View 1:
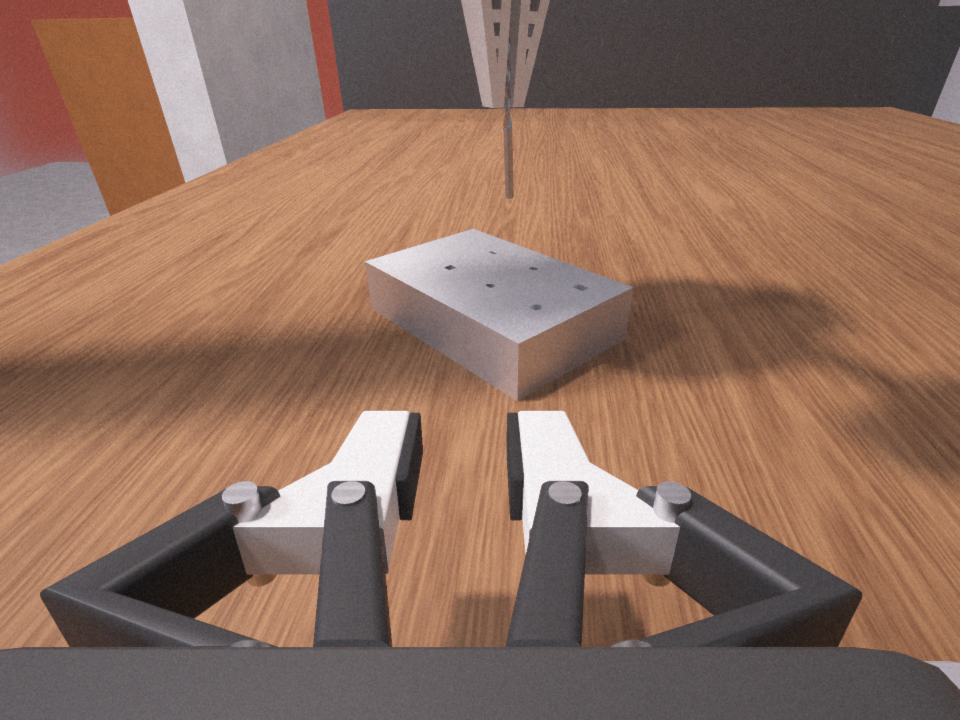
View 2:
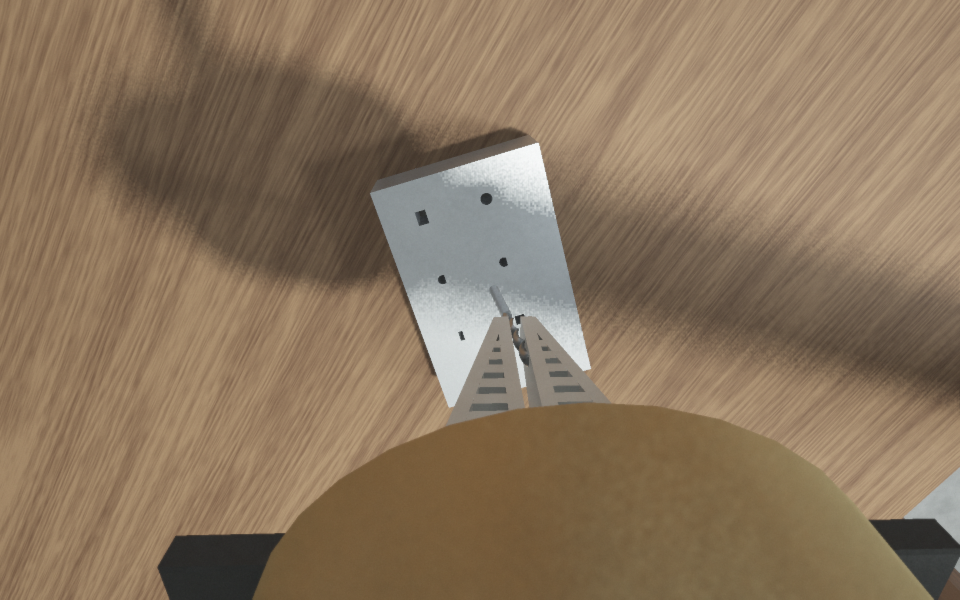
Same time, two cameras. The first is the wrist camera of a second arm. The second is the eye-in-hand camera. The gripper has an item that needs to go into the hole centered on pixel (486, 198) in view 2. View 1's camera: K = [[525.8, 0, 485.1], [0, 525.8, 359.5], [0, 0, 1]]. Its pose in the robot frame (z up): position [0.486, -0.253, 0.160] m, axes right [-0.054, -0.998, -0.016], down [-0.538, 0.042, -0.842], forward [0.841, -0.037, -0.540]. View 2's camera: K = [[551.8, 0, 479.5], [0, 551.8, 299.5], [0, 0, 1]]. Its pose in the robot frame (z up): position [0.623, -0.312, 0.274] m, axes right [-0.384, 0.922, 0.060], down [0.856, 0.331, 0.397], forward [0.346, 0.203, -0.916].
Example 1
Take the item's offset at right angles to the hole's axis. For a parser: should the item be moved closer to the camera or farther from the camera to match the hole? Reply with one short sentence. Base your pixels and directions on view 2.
It should be moved closer to the camera.

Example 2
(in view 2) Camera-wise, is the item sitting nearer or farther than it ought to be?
farther

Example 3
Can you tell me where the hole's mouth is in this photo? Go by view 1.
(536, 307)

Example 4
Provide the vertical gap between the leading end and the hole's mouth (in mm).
35 mm

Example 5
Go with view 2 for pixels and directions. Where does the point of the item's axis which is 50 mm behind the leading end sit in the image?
(525, 354)

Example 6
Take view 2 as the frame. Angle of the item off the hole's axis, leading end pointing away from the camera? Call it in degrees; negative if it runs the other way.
+2

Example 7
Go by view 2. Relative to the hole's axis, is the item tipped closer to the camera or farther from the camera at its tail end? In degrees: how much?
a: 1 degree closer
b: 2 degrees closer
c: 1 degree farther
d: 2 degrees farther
b

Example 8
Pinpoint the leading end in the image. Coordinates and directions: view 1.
(509, 197)

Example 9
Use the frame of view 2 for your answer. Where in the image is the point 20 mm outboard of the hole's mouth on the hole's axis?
(490, 212)

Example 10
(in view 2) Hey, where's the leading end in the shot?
(493, 289)

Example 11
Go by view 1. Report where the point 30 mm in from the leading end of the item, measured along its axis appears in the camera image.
(507, 110)

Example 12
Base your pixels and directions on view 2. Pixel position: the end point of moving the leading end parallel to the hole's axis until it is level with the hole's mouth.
(486, 255)

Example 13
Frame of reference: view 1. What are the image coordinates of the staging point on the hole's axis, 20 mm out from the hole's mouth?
(538, 256)

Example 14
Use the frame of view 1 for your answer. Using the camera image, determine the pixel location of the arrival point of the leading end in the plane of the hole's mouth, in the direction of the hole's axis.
(508, 285)
